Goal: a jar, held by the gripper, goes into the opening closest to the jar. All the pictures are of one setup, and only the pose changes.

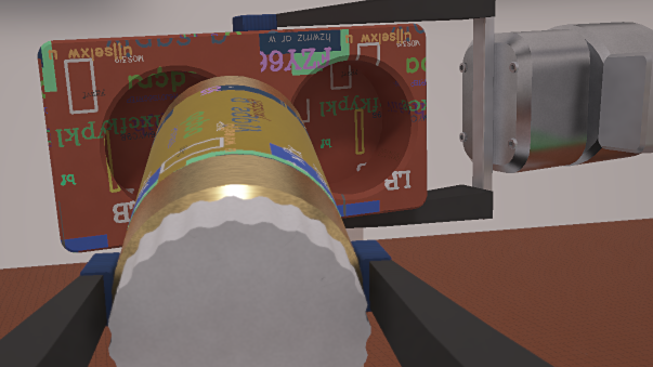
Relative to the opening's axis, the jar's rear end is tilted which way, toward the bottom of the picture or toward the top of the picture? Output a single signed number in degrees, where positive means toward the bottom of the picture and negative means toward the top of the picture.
11
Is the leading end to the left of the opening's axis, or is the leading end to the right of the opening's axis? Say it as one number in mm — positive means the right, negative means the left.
12
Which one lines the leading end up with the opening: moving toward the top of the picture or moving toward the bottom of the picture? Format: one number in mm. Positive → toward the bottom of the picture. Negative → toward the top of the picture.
1
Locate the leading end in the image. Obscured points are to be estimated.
(232, 150)
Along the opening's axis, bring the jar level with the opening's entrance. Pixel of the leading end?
(210, 140)
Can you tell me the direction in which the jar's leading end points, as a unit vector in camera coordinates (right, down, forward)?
[-0.07, -0.39, 0.92]

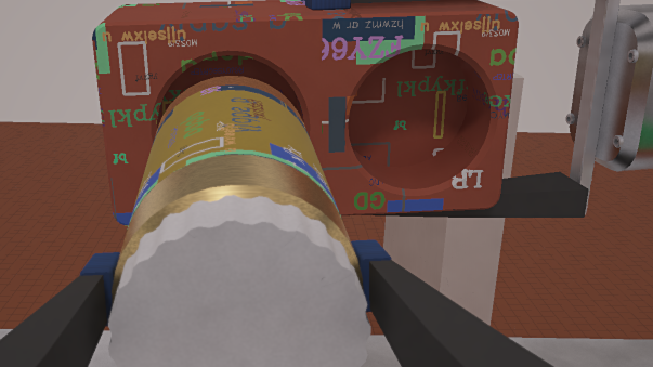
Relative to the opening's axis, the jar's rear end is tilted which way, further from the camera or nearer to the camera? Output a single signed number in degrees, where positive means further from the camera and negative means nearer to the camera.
0
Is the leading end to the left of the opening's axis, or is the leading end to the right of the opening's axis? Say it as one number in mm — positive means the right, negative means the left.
0
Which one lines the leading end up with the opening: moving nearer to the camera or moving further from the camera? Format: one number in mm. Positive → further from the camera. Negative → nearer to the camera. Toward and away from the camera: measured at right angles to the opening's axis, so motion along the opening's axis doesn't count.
0
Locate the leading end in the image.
(232, 150)
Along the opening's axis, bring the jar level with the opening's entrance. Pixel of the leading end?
(231, 130)
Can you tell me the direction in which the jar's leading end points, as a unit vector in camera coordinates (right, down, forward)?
[-0.07, -0.39, 0.92]

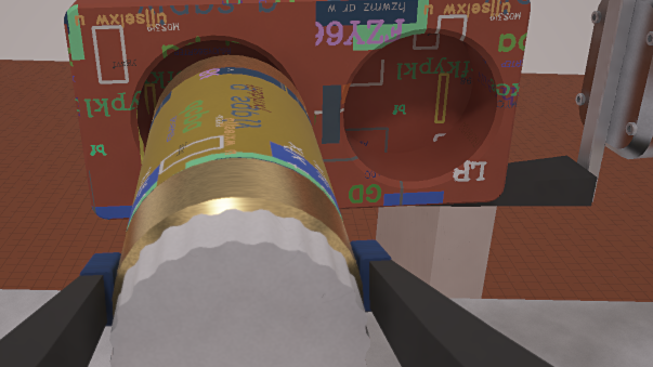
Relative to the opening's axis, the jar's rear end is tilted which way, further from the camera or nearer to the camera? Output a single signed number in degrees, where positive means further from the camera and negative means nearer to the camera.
0
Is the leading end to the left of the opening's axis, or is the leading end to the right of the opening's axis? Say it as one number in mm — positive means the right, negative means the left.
5
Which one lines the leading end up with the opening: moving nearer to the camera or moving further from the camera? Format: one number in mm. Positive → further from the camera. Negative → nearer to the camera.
0
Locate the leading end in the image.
(231, 129)
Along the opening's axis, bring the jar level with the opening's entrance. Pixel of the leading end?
(230, 121)
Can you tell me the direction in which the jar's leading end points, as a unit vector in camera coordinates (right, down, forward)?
[-0.07, -0.46, 0.88]

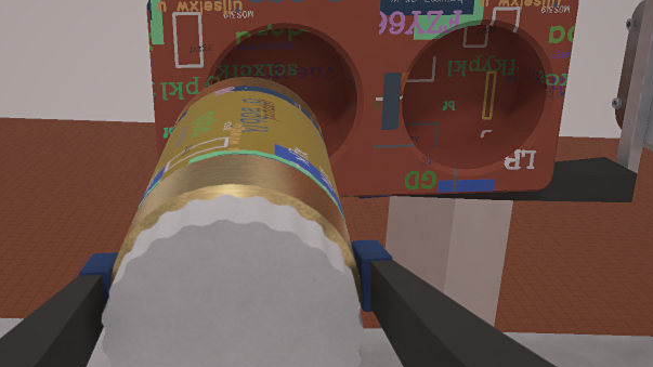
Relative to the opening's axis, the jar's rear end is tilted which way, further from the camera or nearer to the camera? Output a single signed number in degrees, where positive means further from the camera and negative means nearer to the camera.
-1
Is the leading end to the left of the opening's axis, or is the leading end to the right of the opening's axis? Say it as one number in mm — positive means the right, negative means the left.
-15
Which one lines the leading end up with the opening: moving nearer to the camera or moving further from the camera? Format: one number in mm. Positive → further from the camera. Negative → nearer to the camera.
-7
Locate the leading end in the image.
(247, 151)
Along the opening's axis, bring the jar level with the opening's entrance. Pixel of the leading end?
(245, 133)
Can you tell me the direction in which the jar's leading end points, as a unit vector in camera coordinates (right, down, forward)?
[-0.01, -0.38, 0.92]

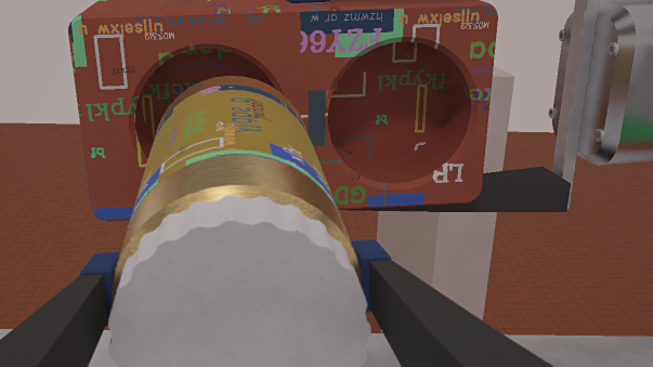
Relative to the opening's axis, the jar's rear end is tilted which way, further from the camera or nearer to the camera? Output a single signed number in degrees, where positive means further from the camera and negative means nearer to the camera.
0
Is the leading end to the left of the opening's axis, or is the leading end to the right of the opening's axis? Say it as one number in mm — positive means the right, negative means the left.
7
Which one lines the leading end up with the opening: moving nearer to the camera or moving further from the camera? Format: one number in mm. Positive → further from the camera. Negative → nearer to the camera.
-3
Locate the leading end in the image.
(232, 150)
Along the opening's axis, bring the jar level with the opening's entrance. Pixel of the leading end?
(230, 131)
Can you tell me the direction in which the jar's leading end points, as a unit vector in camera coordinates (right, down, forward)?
[-0.07, -0.39, 0.92]

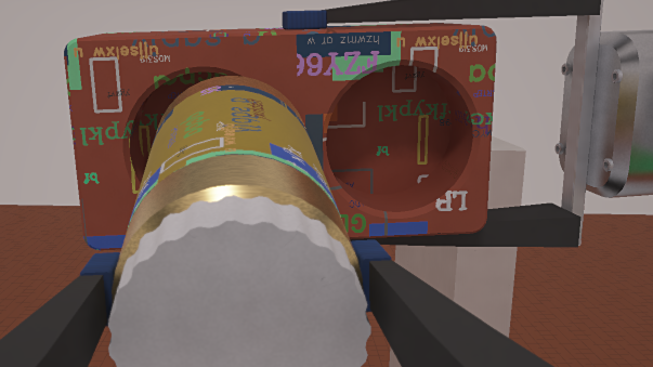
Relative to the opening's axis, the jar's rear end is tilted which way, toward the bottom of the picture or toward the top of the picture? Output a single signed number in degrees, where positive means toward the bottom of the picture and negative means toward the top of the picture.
7
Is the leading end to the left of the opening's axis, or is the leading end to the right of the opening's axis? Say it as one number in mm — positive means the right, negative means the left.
9
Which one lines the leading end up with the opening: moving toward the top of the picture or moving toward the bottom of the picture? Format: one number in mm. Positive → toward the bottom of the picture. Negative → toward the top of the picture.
2
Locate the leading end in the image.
(232, 150)
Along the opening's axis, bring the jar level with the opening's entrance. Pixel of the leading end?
(232, 142)
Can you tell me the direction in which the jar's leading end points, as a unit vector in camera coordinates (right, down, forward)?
[-0.07, -0.39, 0.92]

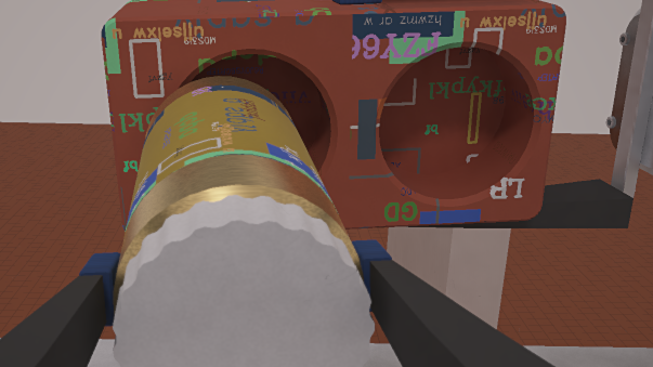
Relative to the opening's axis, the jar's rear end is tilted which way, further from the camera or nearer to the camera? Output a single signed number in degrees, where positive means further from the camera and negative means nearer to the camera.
0
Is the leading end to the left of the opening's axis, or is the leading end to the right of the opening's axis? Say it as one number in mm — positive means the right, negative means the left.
-10
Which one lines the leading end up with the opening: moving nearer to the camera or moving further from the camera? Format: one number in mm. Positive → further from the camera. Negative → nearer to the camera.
-4
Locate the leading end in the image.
(222, 150)
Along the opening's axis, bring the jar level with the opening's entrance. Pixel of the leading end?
(222, 149)
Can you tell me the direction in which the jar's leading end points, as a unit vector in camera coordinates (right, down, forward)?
[-0.11, -0.38, 0.92]

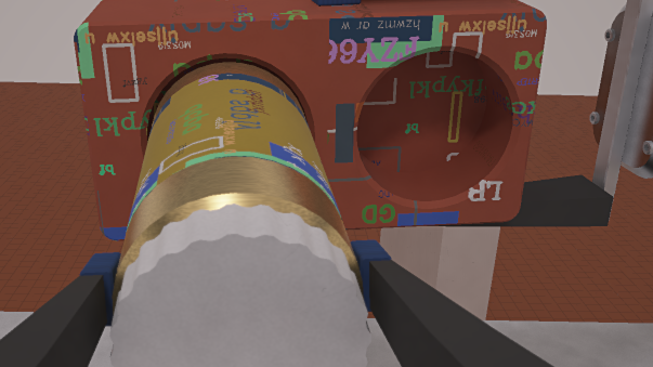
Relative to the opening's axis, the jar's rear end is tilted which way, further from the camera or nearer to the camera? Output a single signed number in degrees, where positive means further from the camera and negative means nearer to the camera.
0
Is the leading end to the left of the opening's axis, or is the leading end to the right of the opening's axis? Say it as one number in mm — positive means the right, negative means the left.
1
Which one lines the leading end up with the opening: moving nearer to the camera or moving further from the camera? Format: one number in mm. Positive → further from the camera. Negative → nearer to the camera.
1
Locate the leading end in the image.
(230, 136)
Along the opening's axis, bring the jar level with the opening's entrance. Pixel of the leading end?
(230, 136)
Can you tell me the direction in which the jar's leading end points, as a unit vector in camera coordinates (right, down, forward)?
[-0.08, -0.44, 0.90]
